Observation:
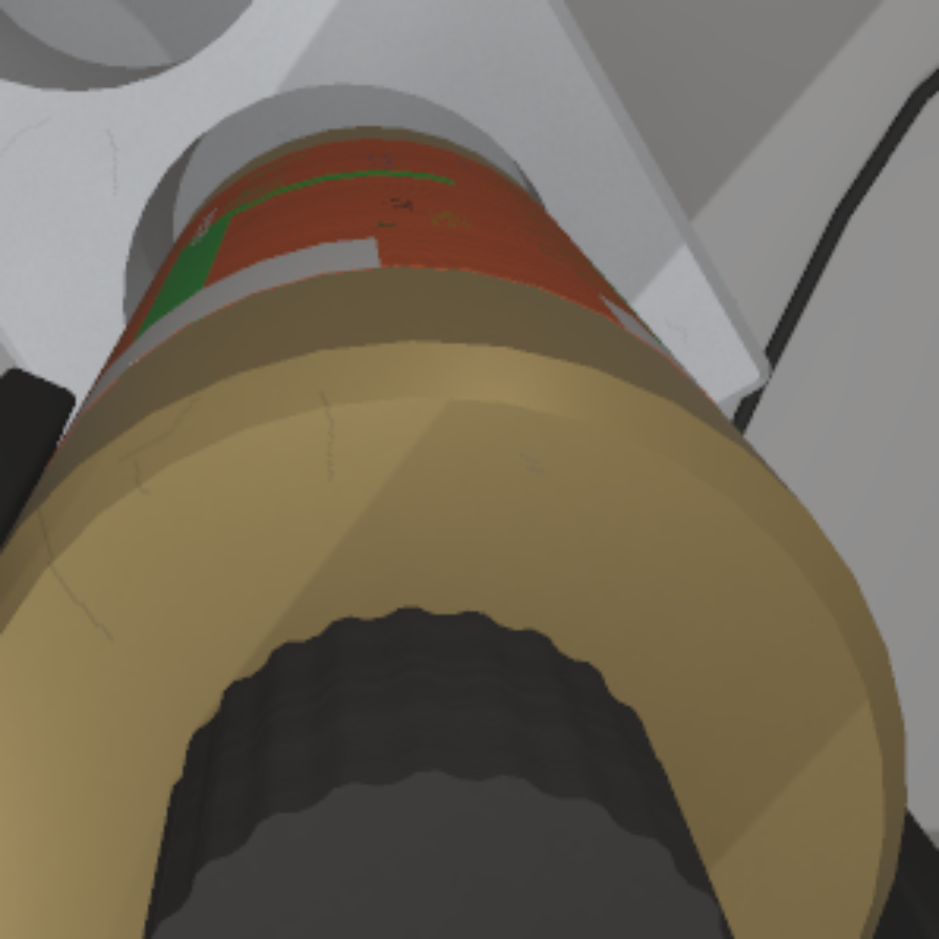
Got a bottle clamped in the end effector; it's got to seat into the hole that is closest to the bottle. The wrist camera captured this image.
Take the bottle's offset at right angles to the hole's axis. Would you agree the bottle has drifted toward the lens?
No

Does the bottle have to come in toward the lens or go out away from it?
in

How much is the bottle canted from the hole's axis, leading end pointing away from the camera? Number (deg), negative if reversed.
-1

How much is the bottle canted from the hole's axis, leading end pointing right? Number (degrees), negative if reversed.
-1

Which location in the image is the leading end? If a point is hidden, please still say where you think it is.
(368, 336)

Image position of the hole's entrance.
(344, 306)

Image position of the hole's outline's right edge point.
(567, 309)

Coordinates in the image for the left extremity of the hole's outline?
(123, 302)

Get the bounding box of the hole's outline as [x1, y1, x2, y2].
[124, 85, 565, 513]

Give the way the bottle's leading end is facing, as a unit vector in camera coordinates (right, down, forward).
[0.00, -0.18, 0.98]

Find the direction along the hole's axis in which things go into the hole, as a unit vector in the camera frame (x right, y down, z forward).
[0.02, -0.17, 0.99]

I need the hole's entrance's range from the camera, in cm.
15.2 cm

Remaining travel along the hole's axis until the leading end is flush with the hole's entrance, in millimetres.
Unclear from nearly end-on: probably 3 to 19 mm. A side view would help.

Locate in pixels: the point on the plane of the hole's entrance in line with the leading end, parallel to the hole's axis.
(368, 313)

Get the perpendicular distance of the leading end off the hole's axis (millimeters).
3.0
